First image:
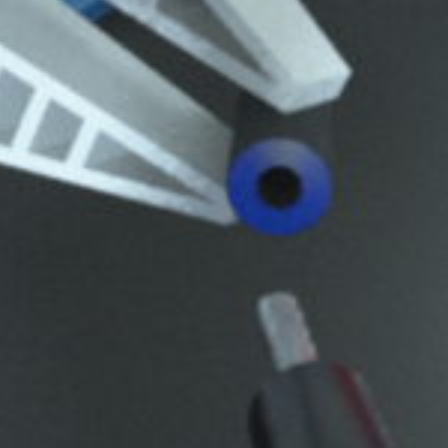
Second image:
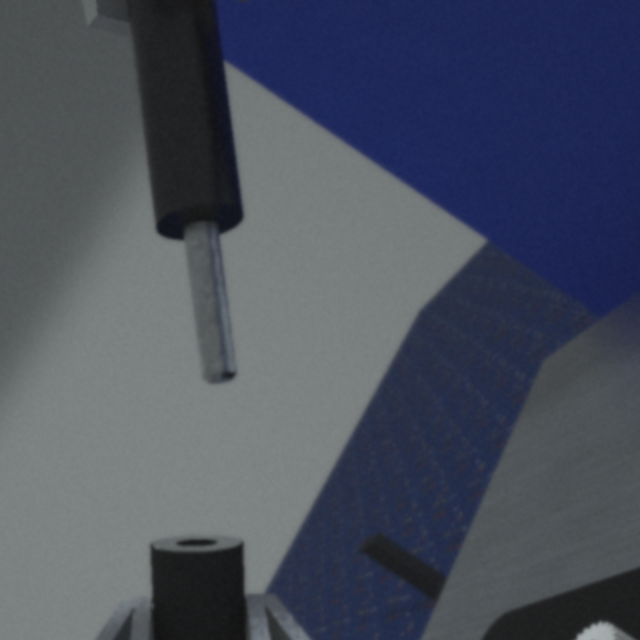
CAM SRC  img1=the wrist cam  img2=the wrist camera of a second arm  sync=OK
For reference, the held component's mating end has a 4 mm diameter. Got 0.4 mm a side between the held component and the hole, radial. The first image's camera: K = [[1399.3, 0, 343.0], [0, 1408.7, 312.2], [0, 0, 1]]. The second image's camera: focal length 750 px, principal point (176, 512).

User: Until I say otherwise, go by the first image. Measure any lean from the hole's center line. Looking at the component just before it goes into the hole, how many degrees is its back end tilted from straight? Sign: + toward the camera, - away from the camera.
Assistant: +2°
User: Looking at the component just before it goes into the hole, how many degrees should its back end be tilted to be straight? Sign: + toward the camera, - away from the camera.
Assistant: -2°
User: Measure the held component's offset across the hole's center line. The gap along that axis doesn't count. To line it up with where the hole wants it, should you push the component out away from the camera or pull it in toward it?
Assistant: Pull in
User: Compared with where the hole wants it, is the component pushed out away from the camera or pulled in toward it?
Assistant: Pushed out
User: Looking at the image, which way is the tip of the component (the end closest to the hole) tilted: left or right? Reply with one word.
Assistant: left
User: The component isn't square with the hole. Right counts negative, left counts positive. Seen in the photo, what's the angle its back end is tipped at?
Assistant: -10°
